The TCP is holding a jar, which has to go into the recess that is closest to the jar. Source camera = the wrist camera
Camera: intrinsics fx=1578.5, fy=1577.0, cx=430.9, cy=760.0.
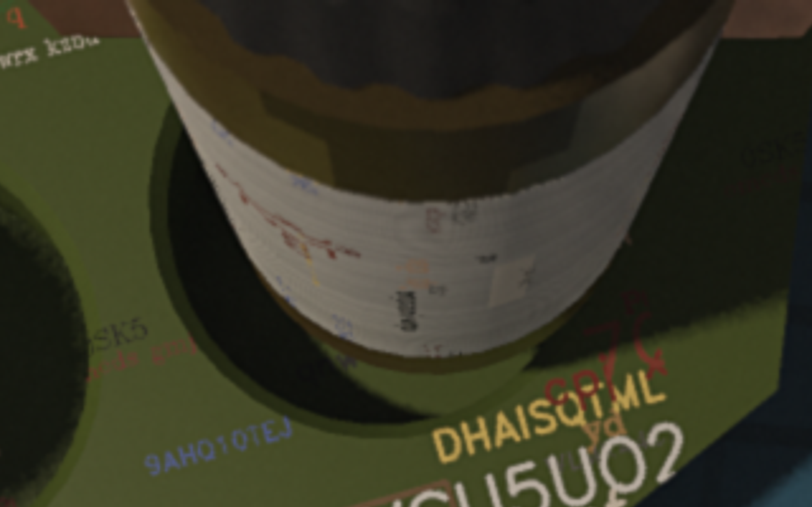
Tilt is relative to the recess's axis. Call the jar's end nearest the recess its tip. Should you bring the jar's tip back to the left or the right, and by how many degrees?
The left, 4°

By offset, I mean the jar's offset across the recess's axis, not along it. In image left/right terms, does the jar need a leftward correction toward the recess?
Yes
